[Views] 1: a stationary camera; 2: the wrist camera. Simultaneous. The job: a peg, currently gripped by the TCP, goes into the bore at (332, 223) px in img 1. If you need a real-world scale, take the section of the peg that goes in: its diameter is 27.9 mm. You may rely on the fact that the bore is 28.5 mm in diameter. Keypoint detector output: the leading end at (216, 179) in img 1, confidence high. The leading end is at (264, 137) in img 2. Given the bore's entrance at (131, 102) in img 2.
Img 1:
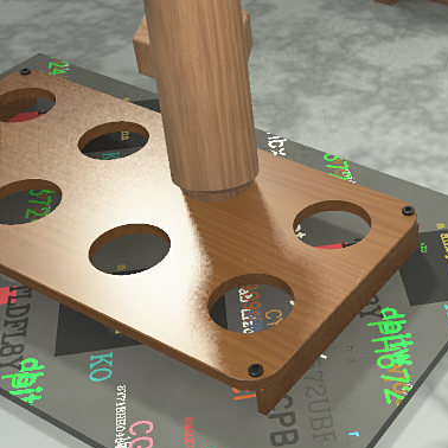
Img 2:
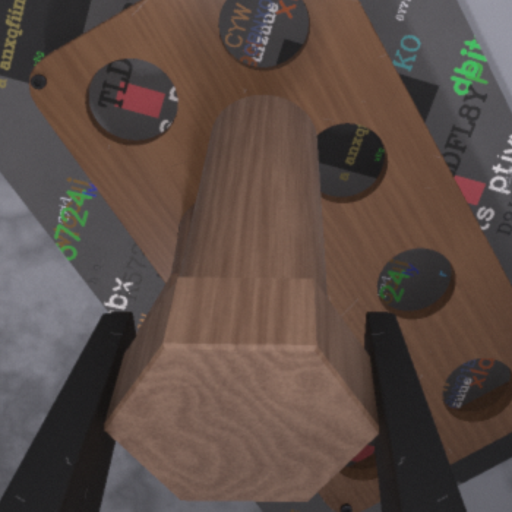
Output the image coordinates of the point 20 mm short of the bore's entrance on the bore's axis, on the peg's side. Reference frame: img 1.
(329, 178)
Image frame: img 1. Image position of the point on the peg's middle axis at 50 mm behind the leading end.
(195, 22)
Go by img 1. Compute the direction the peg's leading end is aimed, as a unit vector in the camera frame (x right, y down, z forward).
[0.03, 0.88, 0.48]
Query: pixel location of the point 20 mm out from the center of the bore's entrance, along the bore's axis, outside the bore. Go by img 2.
(120, 123)
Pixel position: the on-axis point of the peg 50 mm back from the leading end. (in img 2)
(253, 277)
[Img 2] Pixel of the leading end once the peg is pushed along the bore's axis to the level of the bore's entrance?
(259, 100)
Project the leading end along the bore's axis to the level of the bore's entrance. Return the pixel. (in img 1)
(228, 259)
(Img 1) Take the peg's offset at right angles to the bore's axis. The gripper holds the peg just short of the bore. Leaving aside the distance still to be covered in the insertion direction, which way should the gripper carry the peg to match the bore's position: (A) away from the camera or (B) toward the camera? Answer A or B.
A
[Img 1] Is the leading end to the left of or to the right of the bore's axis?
Left
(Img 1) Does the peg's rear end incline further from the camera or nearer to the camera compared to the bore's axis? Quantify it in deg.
Further, 13 deg
